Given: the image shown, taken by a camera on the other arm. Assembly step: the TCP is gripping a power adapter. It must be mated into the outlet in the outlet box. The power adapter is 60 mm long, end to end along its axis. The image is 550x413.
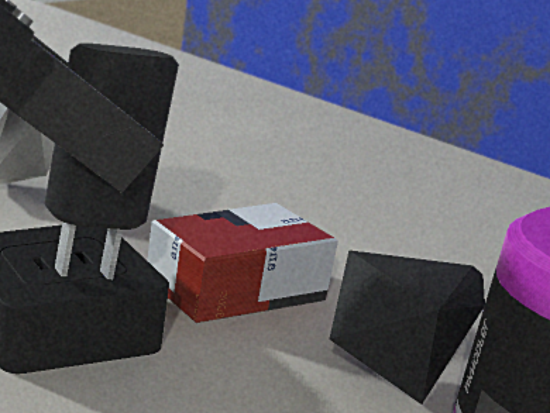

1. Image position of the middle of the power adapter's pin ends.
(83, 274)
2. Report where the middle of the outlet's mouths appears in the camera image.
(62, 260)
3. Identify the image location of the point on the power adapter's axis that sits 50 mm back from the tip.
(118, 88)
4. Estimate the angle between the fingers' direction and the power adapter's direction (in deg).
60 degrees
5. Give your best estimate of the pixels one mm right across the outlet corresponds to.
3.7
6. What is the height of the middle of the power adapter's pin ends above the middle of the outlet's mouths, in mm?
1 mm
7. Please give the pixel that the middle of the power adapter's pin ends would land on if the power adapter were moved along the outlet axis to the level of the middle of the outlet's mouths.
(82, 279)
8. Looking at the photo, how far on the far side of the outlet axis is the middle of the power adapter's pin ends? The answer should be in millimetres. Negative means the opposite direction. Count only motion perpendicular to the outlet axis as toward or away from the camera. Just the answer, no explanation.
-10
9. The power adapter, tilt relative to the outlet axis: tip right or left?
left
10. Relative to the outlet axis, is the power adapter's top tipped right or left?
right
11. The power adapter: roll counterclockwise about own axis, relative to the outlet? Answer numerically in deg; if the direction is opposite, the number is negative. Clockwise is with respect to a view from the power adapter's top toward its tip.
-7
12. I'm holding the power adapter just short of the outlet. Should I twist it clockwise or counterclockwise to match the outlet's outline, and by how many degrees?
Counterclockwise, 7 degrees.
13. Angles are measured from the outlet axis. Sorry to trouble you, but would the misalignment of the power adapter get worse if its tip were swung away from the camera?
No
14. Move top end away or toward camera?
toward
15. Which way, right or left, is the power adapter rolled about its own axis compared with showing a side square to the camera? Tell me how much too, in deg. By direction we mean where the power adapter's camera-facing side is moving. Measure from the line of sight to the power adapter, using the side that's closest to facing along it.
right, 21 degrees
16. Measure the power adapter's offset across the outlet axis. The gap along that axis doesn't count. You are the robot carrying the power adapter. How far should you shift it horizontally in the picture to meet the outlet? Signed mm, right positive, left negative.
-6 mm
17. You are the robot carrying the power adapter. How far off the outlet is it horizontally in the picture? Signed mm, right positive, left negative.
+6 mm
